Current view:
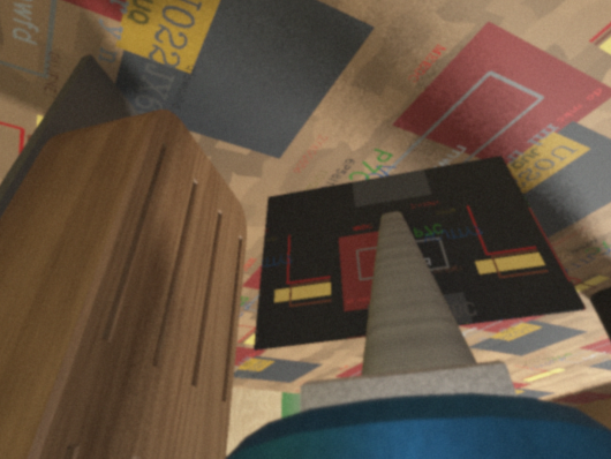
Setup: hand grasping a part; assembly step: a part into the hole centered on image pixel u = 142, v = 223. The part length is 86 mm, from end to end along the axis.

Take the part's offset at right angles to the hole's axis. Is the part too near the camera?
No
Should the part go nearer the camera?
Yes
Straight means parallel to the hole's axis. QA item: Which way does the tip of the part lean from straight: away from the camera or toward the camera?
The tip leans 2° toward the camera.
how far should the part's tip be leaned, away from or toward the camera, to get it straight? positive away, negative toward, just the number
+2°
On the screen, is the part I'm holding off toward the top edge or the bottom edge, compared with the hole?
bottom
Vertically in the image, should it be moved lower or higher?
Higher
